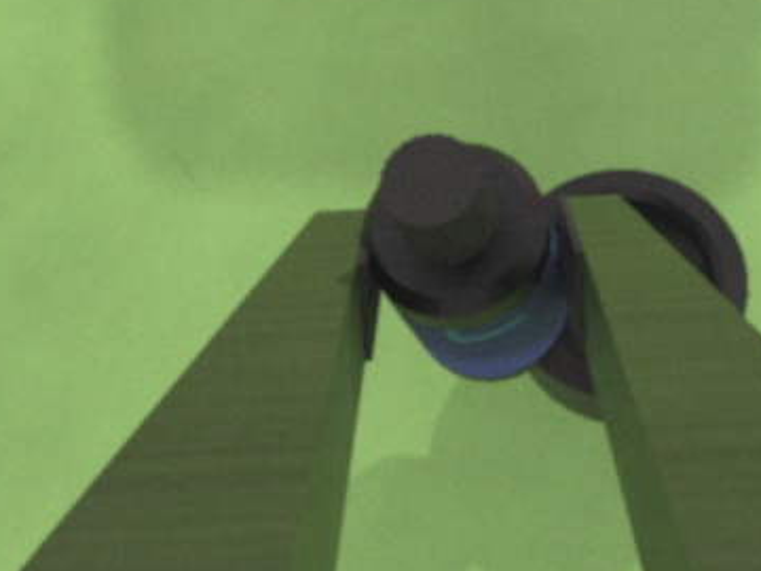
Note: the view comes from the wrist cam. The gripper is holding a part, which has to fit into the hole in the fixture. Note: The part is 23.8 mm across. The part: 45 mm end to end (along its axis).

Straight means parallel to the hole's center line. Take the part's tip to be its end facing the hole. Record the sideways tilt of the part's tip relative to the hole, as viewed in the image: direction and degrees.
Right, 3°
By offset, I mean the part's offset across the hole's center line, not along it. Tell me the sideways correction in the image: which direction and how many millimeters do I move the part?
Right, 20.0 mm
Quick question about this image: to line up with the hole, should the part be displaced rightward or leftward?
It should be displaced rightward.
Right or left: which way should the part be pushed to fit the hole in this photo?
It should be pushed to the right.
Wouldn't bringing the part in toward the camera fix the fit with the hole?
No
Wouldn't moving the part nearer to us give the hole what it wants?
No
